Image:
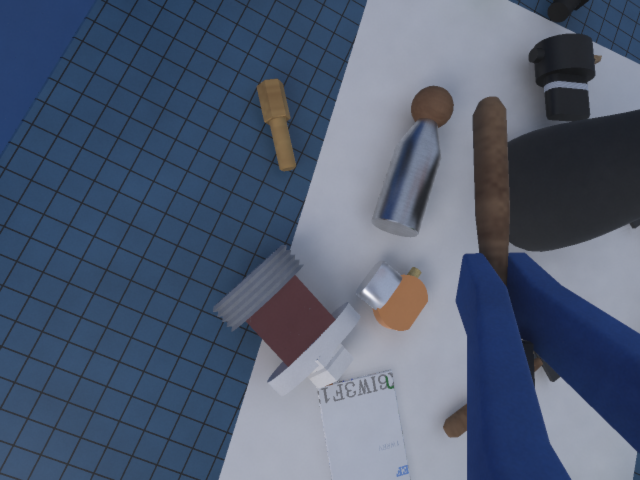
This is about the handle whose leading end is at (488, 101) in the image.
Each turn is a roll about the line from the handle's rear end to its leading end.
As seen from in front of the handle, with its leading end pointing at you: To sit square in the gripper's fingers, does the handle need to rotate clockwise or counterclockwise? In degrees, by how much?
clockwise, 10°
